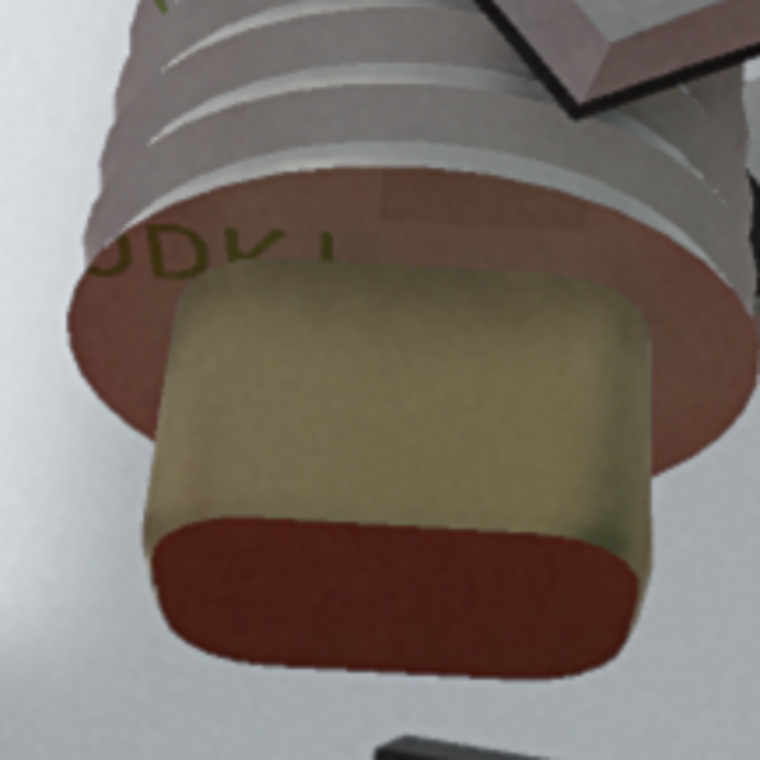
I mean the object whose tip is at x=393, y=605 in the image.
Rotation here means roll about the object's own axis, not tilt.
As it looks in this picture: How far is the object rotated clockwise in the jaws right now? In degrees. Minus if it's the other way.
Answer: -13

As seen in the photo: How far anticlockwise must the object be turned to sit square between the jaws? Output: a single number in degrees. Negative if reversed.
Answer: -13

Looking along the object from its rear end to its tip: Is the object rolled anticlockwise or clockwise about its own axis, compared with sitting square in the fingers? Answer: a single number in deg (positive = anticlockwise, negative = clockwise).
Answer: -13

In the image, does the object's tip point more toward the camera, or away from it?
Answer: Toward
